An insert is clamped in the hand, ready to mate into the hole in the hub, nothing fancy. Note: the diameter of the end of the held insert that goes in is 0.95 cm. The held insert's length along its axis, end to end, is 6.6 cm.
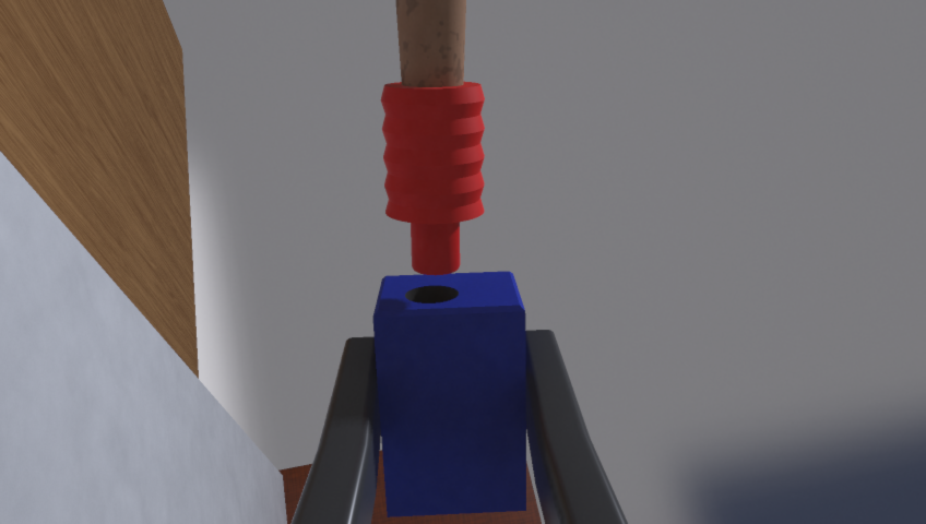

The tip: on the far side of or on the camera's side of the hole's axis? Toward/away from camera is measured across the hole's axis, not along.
camera's side

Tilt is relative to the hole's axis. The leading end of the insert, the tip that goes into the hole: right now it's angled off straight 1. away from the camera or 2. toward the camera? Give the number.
1
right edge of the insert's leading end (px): (458, 267)
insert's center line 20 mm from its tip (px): (434, 166)
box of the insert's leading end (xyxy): [413, 260, 458, 275]
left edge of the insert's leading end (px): (413, 268)
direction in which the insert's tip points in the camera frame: [0.00, 0.95, 0.32]
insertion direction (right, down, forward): [0.03, 0.95, 0.30]
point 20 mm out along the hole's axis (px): (427, 196)
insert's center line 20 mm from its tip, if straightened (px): (431, 166)
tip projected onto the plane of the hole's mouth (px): (437, 295)
